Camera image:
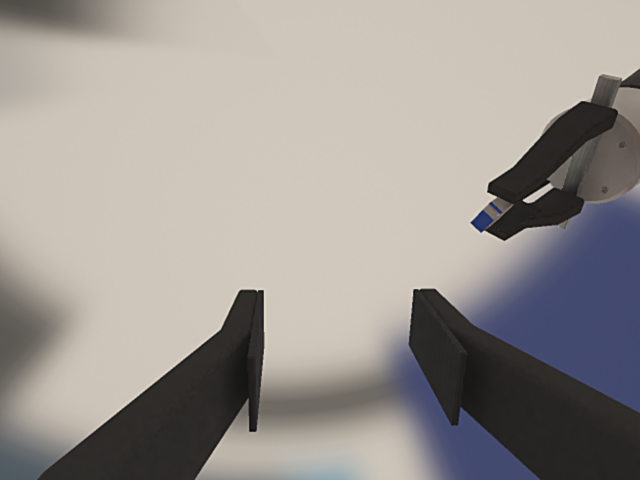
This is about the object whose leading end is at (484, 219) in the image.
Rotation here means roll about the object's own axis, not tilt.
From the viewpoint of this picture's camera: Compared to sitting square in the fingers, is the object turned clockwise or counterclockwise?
clockwise

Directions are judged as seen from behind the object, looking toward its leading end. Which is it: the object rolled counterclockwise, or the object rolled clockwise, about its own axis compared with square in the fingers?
counterclockwise

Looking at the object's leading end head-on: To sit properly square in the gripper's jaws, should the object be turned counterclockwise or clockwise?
counterclockwise

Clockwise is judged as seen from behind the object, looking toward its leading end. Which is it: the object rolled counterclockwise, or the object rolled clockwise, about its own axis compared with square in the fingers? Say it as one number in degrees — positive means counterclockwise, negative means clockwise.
25
